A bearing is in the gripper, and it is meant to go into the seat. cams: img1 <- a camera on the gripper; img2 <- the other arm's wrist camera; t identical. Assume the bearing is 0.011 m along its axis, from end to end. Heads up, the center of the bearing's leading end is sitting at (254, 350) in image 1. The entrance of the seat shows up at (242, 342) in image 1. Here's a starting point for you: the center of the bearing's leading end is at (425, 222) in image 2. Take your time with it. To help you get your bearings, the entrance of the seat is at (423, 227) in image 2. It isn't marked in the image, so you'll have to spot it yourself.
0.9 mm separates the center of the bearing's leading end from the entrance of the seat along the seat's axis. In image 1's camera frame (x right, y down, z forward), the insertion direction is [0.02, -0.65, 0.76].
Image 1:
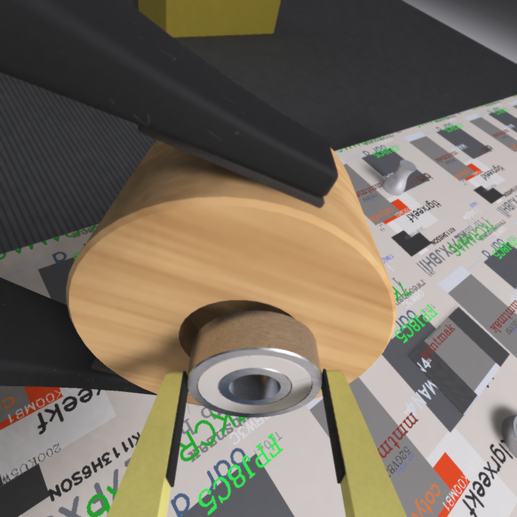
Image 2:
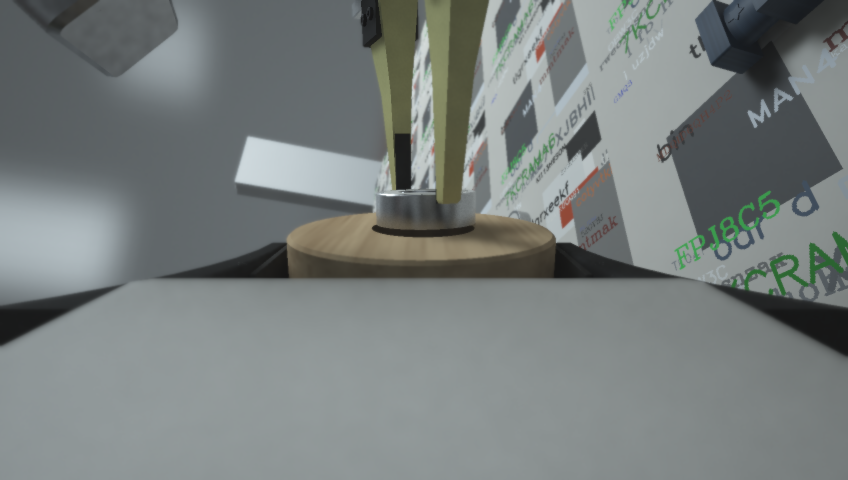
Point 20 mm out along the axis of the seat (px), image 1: (236, 418)
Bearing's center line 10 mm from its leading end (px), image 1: (254, 385)
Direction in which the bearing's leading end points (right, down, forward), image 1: [-0.02, -0.65, 0.76]
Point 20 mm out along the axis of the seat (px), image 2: (423, 166)
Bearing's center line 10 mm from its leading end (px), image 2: (425, 193)
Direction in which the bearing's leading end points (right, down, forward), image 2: [0.02, 0.99, 0.17]
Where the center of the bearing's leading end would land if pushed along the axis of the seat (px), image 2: (425, 225)
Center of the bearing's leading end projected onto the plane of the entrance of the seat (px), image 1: (254, 348)

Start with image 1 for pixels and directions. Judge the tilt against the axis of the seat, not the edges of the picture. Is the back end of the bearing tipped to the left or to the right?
right

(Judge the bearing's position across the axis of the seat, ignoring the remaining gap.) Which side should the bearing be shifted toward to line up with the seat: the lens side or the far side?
the lens side

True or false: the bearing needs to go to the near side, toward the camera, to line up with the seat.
True
